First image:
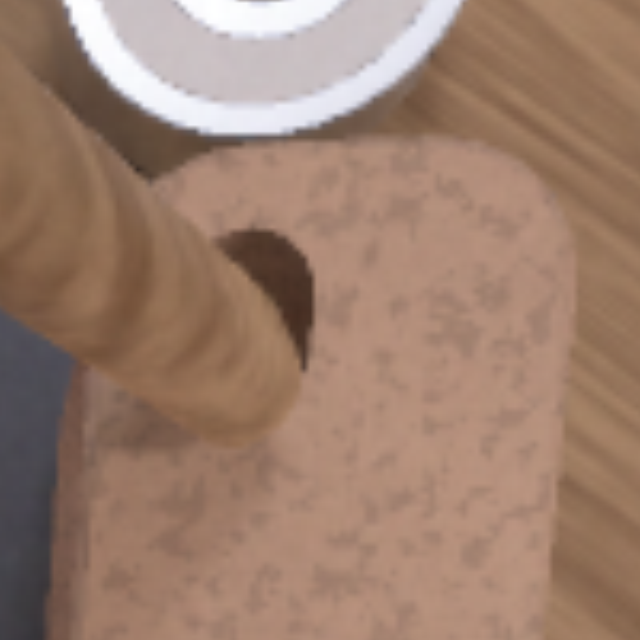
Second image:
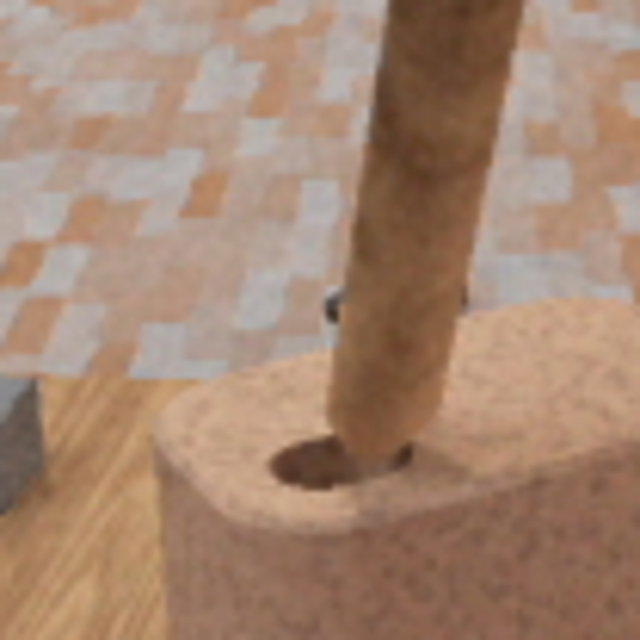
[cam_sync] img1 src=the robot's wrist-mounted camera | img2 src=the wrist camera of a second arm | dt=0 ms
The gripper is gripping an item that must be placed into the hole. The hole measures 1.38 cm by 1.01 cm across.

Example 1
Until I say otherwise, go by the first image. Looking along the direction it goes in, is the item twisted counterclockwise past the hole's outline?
Yes.

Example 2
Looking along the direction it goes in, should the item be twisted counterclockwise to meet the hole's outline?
No.

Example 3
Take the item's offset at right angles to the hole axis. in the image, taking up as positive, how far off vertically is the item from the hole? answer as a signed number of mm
-4.1 mm

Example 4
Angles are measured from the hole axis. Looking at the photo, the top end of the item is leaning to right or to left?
left

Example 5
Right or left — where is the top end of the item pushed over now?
It is pushed over to the left.

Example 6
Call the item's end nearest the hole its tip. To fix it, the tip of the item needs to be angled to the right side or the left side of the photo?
It needs to be angled to the left side.
